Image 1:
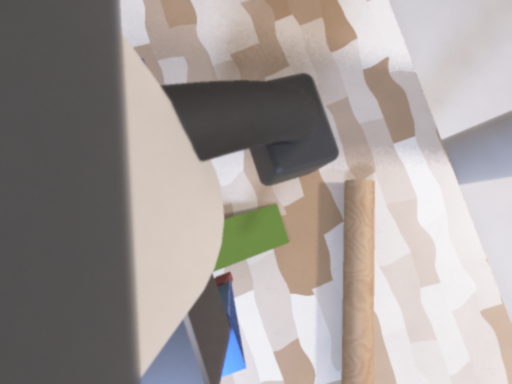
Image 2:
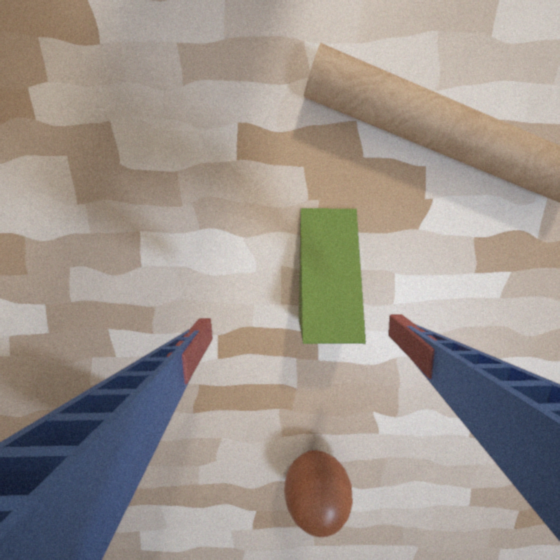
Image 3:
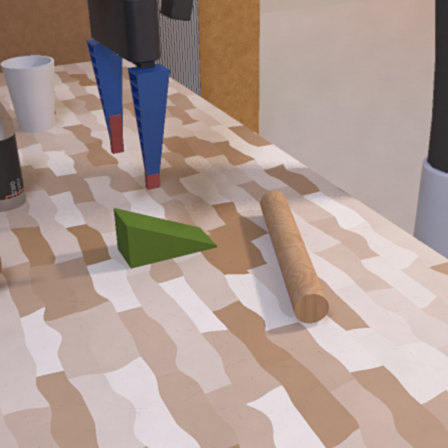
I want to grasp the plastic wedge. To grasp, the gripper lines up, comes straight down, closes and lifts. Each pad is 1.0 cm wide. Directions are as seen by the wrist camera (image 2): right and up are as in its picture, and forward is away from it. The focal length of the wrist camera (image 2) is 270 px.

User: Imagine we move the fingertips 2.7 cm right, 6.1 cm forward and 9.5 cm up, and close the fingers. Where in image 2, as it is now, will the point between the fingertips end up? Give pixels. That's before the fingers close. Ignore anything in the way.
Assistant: [328, 191]

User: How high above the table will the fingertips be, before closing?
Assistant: 0.6 cm

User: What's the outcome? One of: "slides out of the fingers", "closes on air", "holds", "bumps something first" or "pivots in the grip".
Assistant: closes on air

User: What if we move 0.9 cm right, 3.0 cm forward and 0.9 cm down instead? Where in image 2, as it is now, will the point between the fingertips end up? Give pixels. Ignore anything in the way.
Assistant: [309, 332]

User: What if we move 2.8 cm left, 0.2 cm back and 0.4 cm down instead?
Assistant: [248, 336]
